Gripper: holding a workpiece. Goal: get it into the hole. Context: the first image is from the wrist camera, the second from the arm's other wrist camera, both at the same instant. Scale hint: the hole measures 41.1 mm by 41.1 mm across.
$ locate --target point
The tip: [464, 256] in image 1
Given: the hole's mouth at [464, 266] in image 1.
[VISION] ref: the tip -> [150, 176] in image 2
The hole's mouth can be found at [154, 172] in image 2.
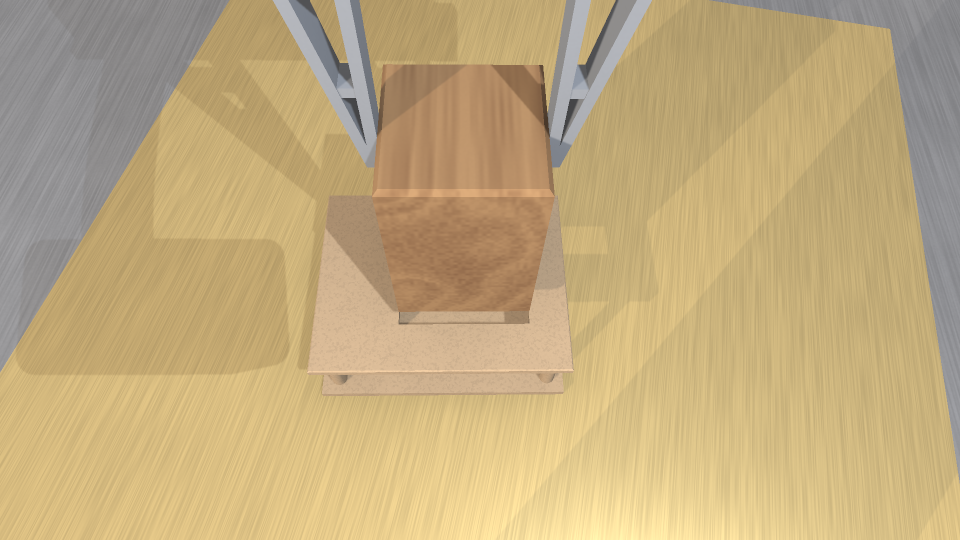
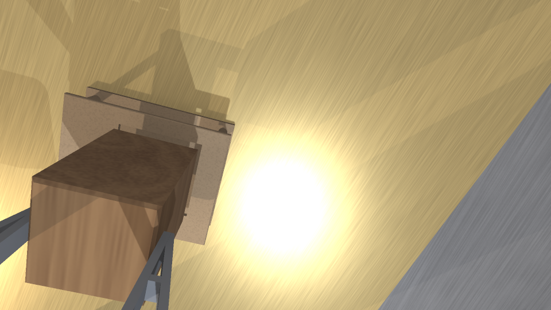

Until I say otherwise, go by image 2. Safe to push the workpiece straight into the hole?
Yes. It's lined up and straight, so slide it straight in.

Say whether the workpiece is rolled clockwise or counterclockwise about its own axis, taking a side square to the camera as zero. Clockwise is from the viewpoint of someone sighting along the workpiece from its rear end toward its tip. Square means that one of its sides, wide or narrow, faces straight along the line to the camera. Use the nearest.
Counterclockwise

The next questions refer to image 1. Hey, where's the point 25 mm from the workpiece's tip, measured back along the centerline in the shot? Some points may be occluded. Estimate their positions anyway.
[463, 213]

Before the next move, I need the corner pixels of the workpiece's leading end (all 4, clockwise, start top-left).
[408, 208], [519, 208], [525, 309], [403, 309]

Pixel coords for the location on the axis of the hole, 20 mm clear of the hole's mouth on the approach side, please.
[463, 234]

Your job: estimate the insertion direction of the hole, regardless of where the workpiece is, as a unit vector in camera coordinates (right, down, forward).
[-0.02, 0.47, 0.88]

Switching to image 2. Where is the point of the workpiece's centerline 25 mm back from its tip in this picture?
[132, 197]

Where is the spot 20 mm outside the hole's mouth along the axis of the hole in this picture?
[140, 188]

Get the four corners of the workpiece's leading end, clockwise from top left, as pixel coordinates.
[117, 131], [195, 150], [181, 217], [107, 200]

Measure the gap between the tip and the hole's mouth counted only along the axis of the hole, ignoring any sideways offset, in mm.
6.1 mm

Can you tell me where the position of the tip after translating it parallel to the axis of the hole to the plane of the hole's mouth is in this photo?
[154, 171]

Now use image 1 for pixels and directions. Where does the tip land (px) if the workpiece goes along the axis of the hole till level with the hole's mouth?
[464, 265]
